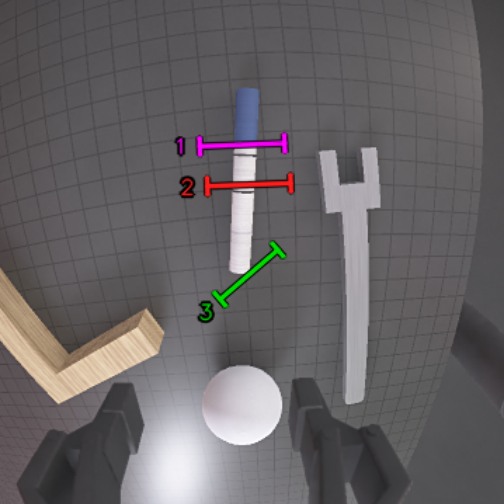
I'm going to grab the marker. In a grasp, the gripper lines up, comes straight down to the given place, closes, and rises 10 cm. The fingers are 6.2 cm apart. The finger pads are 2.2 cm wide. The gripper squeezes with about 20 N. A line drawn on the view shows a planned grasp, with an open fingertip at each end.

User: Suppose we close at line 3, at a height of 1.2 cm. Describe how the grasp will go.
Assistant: It slips out as the fingers close.
